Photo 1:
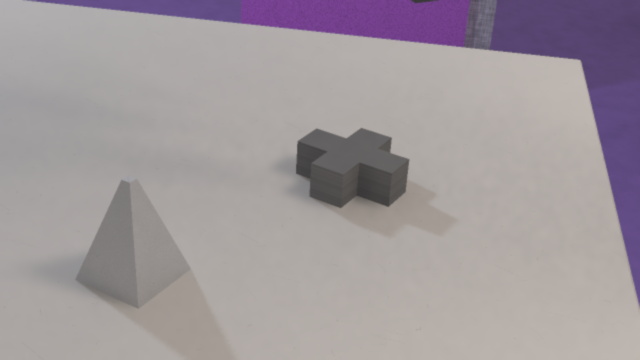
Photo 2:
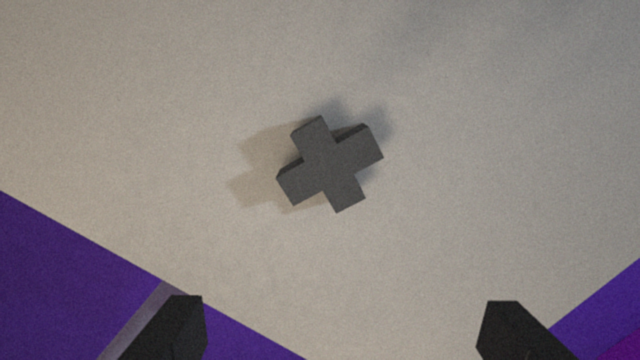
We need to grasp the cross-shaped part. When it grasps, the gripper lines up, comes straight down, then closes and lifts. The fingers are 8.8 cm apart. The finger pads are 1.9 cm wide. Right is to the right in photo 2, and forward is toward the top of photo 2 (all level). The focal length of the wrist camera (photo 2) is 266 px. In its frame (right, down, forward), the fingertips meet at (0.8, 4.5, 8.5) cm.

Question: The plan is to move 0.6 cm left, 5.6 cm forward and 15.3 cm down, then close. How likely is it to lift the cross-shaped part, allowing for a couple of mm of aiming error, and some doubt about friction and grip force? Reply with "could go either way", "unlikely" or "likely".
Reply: unlikely

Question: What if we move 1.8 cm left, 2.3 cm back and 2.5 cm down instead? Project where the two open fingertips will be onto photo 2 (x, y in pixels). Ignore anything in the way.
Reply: (192, 316) and (395, 320)

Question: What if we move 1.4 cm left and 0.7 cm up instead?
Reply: (147, 340) and (448, 345)

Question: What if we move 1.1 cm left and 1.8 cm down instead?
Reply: (196, 281) and (425, 286)

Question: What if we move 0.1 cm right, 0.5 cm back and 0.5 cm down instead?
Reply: (214, 320) and (472, 324)

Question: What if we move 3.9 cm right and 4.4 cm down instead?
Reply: (325, 245) and (509, 248)

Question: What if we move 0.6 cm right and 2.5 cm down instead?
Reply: (245, 270) and (460, 274)
